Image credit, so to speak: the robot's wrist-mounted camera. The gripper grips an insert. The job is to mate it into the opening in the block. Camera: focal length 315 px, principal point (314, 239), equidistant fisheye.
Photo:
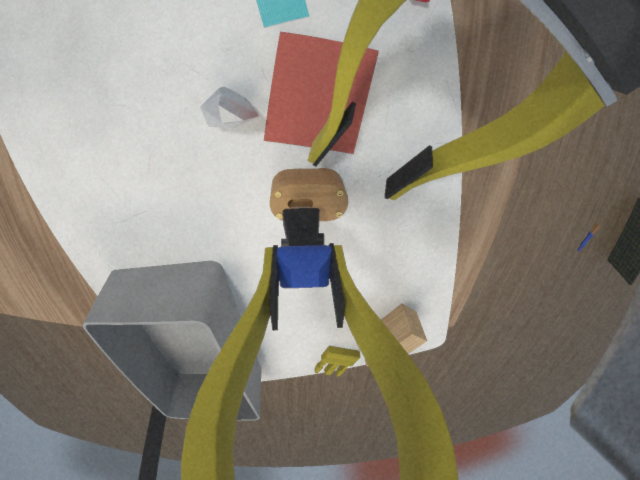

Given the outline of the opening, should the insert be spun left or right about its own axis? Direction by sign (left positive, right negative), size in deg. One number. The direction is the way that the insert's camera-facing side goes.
0.0
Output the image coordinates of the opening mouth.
(300, 203)
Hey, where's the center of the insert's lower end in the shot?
(300, 210)
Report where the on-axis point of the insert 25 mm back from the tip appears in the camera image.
(302, 235)
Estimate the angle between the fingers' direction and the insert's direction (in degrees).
0.0
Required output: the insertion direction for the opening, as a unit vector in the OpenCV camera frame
[-0.07, -0.58, 0.81]
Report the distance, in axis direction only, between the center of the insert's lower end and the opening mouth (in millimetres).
7.4
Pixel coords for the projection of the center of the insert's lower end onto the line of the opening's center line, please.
(300, 210)
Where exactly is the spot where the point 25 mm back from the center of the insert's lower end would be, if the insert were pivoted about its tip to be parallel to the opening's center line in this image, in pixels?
(302, 235)
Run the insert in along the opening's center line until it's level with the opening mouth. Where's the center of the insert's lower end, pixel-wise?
(300, 203)
